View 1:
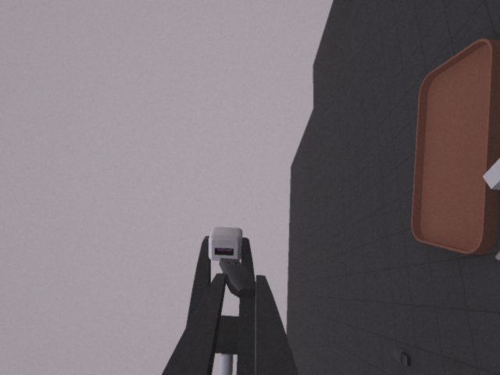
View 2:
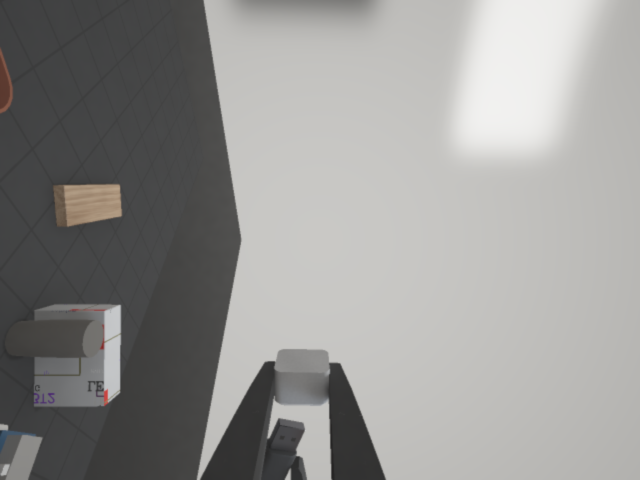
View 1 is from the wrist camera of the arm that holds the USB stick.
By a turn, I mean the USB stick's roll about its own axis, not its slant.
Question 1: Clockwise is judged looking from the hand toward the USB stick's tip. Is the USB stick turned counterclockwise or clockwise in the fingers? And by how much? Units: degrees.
Clockwise, 14.5°
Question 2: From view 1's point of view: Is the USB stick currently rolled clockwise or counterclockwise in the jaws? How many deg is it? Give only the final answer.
Clockwise, 14.5°
